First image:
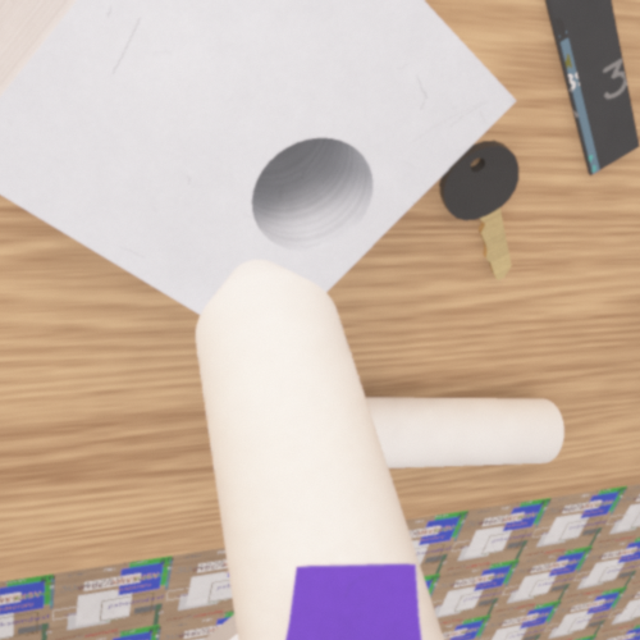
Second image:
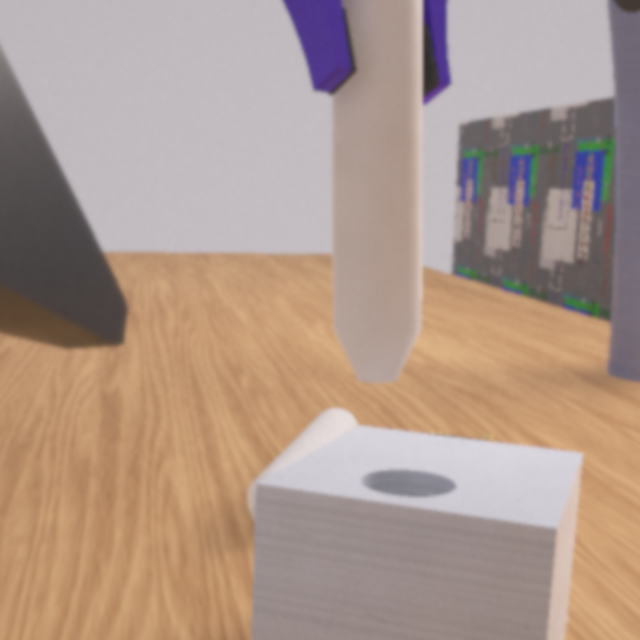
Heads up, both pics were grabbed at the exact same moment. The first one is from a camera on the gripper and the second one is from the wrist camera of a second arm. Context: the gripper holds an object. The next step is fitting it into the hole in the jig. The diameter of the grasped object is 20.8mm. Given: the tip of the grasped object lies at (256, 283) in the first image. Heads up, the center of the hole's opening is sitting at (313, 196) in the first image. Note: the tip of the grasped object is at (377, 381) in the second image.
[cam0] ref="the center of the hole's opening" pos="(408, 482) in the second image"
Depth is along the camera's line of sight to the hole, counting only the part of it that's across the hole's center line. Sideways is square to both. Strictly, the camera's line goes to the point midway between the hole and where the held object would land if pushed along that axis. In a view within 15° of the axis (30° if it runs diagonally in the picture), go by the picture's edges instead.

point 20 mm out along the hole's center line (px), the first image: (350, 259)
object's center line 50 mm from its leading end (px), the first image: (314, 530)
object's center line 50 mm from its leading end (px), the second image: (377, 166)
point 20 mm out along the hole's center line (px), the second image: (413, 395)
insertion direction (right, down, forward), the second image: [-0.06, 0.99, 0.16]
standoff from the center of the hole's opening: 20.5 mm
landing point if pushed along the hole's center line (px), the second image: (372, 465)
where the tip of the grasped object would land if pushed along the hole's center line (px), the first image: (226, 215)
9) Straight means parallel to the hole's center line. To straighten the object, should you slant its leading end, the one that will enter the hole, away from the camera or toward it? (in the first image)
toward
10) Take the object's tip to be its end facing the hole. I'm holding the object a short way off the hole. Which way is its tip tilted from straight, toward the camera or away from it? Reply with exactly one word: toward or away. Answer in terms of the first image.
away
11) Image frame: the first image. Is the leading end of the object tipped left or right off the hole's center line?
right
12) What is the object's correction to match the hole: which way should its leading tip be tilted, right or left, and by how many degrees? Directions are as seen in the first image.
Left, 6 degrees
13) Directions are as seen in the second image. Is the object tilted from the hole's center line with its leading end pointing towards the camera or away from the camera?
towards
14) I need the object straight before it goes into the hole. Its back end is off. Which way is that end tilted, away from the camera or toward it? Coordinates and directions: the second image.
Away from the camera.
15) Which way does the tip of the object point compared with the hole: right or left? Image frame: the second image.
Right
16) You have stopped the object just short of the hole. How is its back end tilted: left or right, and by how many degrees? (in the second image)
Left, 3°
